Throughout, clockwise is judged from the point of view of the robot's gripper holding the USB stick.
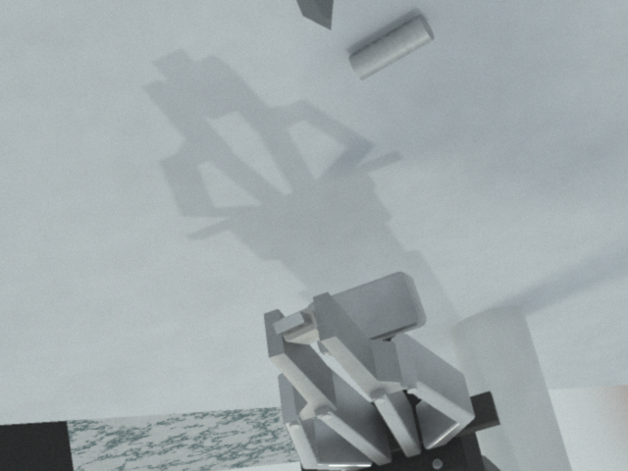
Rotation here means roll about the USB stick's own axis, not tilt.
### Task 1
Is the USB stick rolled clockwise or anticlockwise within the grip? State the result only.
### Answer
Clockwise
